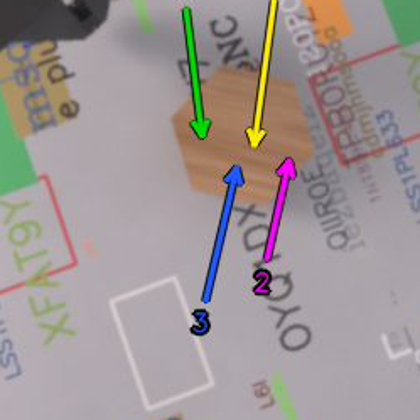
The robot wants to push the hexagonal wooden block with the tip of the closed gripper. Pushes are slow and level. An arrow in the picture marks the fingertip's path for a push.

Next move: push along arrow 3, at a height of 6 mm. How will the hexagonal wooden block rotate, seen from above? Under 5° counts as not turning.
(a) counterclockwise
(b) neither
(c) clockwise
b
